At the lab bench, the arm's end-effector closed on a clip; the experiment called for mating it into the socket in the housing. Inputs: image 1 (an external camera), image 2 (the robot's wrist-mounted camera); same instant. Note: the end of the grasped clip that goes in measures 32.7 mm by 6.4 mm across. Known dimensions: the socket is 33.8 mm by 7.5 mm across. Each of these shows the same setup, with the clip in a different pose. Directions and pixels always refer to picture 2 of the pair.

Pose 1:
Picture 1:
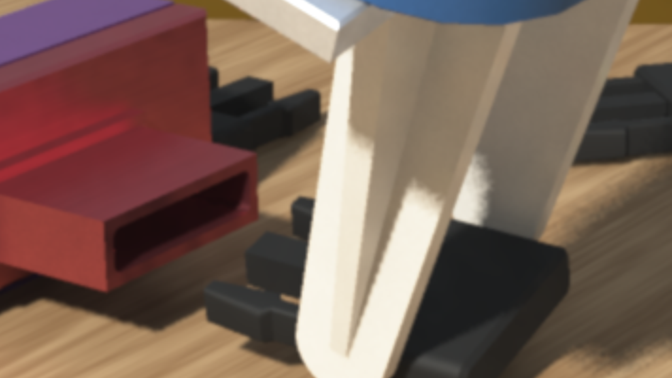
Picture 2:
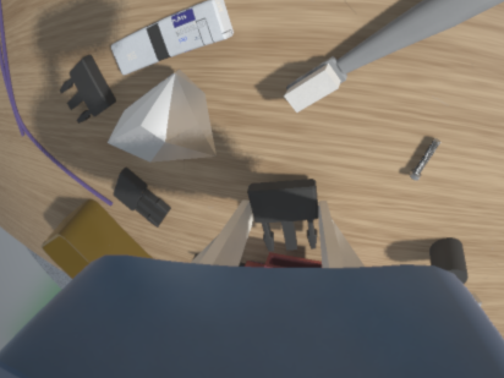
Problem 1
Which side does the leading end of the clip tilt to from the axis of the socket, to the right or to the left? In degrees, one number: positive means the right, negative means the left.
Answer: 5
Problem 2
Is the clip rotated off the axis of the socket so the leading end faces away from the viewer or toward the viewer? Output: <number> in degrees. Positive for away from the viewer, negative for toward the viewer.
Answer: -6
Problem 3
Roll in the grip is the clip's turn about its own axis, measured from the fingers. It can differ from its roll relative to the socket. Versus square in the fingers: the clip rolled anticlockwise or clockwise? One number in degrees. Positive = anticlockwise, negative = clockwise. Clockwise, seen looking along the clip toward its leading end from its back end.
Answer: 0
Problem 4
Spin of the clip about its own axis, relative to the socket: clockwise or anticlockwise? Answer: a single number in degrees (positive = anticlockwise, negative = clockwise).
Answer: 12
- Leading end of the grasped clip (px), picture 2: (292, 246)
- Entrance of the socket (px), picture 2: (295, 264)
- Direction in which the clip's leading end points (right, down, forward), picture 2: [0.10, 0.87, 0.49]

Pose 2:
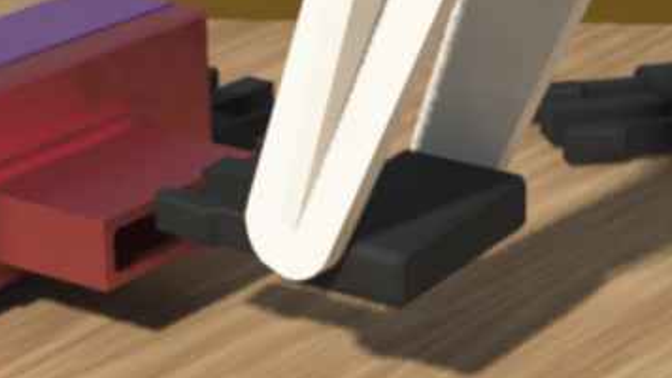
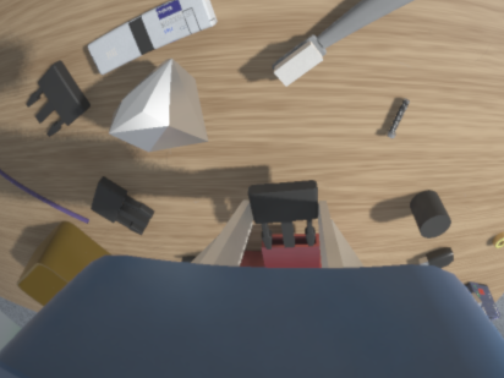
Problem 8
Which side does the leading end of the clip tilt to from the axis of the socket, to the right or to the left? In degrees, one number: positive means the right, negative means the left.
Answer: 2
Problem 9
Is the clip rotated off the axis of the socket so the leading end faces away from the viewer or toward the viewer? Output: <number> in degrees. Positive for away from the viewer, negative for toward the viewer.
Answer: -1
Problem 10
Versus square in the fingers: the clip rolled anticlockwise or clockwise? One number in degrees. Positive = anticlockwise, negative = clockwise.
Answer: 4
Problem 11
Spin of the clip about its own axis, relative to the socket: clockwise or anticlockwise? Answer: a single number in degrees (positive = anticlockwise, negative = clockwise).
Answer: 2
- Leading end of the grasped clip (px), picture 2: (289, 244)
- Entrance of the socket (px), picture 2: (290, 240)
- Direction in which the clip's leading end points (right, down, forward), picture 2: [0.05, 0.83, 0.56]
